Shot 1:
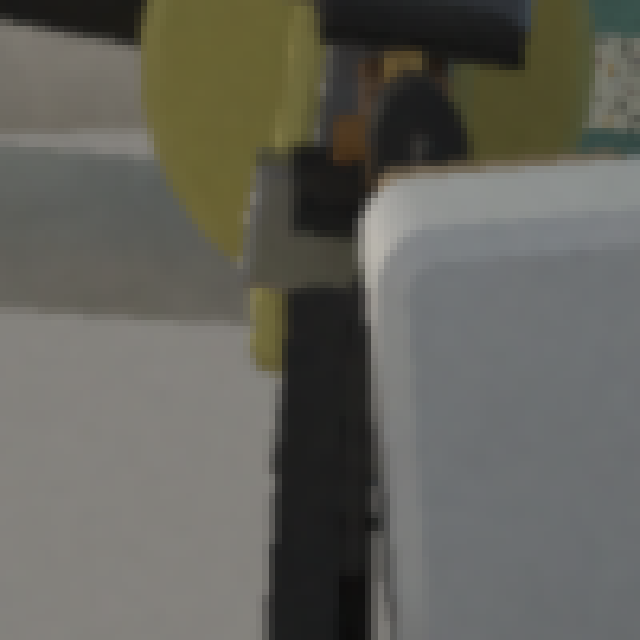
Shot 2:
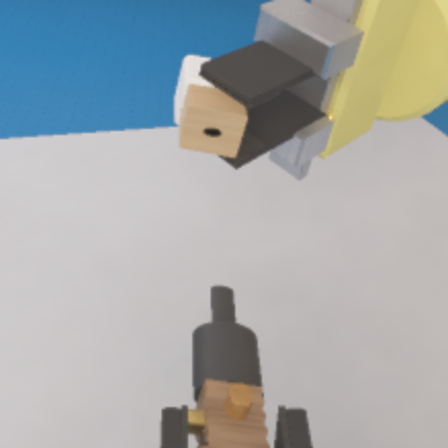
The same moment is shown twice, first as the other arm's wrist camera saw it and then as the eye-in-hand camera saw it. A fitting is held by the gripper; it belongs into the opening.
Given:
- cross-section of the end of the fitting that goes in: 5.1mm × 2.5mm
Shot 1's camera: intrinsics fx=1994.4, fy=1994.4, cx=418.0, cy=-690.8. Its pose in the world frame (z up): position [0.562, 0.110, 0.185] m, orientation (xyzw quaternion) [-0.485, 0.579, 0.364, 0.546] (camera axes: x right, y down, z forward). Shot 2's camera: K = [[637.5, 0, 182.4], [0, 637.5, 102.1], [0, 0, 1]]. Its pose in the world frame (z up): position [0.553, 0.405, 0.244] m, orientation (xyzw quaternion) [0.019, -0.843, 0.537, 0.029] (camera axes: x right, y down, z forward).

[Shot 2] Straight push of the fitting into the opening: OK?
Yes. It's lined up and straight, so push it straight in.

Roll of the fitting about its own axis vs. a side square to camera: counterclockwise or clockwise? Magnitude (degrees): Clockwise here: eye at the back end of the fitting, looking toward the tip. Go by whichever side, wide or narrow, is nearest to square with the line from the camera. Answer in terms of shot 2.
Hard to tell from this view: probably between 40° clockwise and 7° clockwise. I'd look again from closer, or from another side.

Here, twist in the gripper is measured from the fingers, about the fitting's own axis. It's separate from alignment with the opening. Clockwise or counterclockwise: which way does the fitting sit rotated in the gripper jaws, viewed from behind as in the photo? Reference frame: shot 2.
Clockwise

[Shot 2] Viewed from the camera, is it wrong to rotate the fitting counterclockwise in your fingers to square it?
No
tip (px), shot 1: [432, 175]
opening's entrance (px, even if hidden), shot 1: [514, 324]
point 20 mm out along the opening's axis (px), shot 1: [480, 261]
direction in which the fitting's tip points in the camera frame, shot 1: [0.07, -0.27, -0.96]
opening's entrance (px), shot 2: [212, 132]
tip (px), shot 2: [222, 289]
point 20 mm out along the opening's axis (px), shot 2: [214, 172]
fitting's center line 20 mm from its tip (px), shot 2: [226, 370]
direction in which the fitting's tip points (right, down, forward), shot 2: [0.01, -0.50, 0.86]
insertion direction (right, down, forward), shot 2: [0.01, -0.50, 0.86]
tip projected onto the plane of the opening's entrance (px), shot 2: [212, 132]
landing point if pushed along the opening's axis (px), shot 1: [514, 324]
